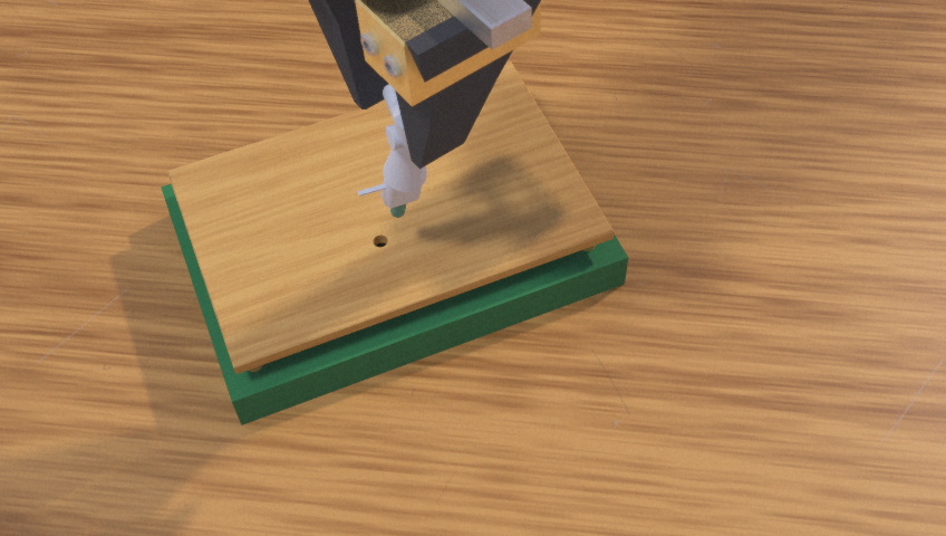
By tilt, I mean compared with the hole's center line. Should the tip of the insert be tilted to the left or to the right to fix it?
The tip should be tilted to the right.
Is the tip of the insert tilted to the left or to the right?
The tip is tilted to the left.
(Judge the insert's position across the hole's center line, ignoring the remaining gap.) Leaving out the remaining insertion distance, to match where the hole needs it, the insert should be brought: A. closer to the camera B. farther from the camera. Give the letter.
B
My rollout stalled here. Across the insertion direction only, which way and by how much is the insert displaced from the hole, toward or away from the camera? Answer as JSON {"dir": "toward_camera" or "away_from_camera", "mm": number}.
{"dir": "toward_camera", "mm": 2.0}
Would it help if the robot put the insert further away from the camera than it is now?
Yes
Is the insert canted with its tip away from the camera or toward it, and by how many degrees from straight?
Tip away from the camera, 14°
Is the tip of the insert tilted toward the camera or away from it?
away
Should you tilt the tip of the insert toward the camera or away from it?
toward
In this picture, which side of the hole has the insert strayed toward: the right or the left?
It has strayed toward the right.
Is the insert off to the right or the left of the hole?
It's off to the right.
